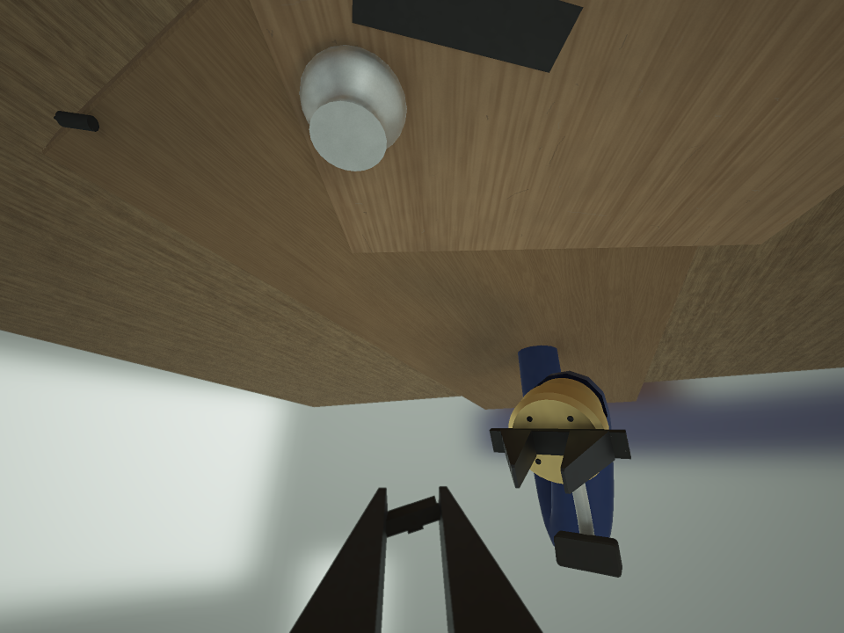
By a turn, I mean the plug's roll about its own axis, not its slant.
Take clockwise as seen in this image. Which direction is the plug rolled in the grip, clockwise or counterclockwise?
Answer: Counterclockwise
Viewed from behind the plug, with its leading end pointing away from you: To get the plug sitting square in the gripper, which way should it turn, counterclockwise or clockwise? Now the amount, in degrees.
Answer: 16 degrees clockwise
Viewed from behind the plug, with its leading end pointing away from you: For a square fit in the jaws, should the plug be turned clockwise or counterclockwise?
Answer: Clockwise
